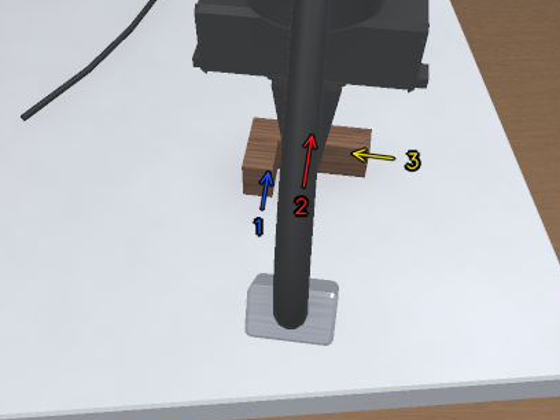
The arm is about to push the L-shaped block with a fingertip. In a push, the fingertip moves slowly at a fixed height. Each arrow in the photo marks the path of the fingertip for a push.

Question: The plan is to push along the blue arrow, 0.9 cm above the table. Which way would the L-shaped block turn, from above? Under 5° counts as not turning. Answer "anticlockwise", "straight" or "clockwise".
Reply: clockwise
